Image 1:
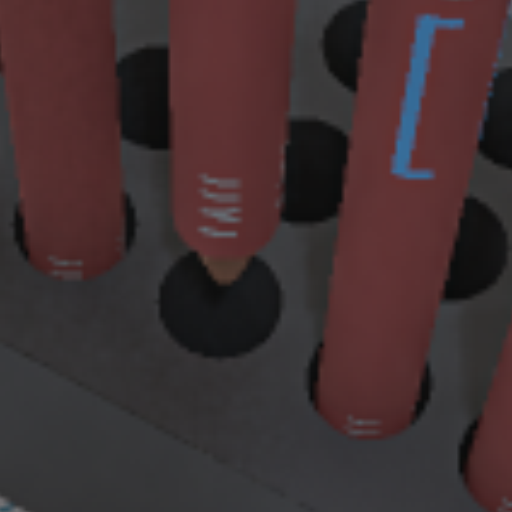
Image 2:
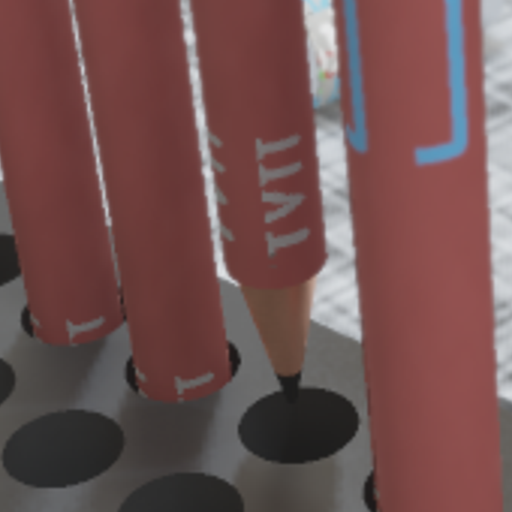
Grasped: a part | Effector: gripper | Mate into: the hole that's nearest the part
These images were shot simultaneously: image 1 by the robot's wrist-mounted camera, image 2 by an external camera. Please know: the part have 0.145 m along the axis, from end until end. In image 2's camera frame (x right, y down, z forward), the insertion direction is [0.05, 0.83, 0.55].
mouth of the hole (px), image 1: (220, 301)
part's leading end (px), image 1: (224, 286)
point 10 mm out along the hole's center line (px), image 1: (221, 265)
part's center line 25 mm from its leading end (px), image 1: (227, 189)
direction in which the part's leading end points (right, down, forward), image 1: [-0.07, 0.47, 0.88]
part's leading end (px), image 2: (291, 400)
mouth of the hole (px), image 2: (298, 424)
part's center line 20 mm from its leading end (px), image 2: (275, 259)
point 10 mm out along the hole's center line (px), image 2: (291, 356)
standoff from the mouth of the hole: 3.7 mm
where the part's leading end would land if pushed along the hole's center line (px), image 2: (294, 425)
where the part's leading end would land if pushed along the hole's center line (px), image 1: (224, 299)
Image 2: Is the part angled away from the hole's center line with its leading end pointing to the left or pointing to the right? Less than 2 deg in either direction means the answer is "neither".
neither
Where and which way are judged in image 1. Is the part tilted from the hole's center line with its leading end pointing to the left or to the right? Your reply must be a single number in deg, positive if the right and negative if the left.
0
